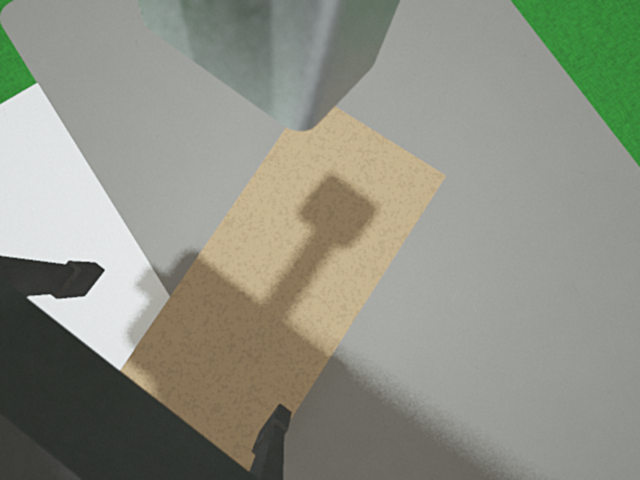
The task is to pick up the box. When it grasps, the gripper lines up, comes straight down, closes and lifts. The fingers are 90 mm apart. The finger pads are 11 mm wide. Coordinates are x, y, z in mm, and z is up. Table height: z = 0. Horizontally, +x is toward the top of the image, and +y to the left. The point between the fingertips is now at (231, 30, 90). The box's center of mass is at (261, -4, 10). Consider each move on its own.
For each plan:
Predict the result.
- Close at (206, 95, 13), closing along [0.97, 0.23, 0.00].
It slips out as the fingers close.
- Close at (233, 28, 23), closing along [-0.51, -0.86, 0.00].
The fingers miss it, and close on air.
